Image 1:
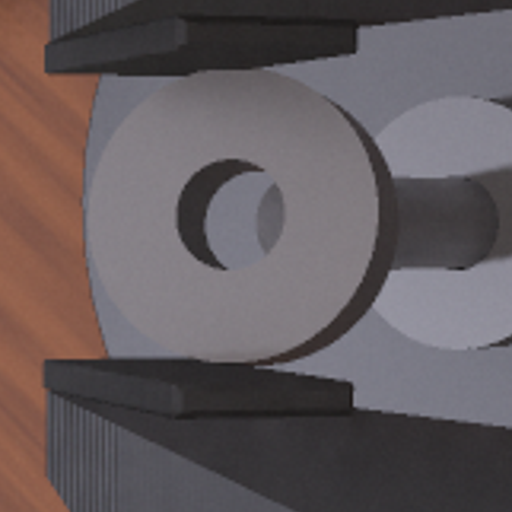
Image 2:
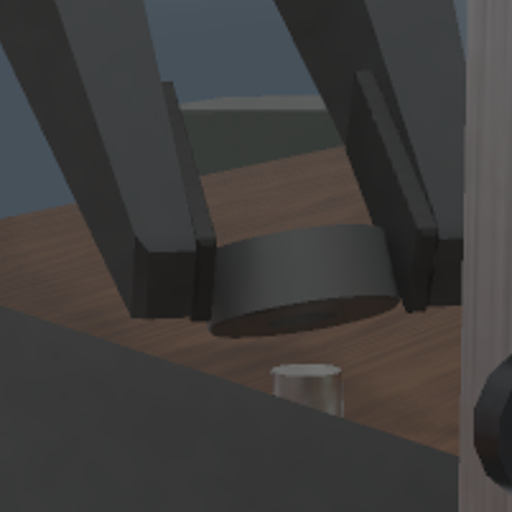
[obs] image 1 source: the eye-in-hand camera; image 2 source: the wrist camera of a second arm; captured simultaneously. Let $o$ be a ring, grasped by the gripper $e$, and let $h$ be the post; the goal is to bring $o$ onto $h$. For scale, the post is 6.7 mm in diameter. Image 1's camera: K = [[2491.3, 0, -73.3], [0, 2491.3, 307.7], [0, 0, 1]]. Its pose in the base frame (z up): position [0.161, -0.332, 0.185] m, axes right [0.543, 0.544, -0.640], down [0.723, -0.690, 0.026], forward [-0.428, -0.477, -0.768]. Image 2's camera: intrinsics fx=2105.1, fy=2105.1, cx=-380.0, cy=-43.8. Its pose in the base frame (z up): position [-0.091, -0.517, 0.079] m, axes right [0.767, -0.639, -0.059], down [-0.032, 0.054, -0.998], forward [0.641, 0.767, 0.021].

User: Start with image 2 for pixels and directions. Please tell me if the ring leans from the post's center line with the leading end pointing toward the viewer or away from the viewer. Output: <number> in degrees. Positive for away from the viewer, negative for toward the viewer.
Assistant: -17

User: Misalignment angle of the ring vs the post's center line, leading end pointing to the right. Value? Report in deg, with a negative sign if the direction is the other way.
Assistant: 9
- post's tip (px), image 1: [297, 223]
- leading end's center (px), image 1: [257, 224]
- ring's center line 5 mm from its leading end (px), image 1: [239, 217]
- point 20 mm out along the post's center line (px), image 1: [129, 223]
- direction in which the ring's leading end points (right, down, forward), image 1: [0.36, 0.05, 0.93]
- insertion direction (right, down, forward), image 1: [0.64, -0.03, 0.77]
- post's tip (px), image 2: [306, 370]
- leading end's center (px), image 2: [303, 319]
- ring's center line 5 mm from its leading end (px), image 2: [292, 270]
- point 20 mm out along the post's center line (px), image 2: [293, 173]
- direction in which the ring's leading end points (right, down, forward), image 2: [0.11, 0.93, -0.35]
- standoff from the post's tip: 5 mm
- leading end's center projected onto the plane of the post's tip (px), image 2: [306, 370]
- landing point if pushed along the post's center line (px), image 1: [297, 224]

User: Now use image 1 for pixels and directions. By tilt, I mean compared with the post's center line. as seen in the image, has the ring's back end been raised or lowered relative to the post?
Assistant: it's been raised.
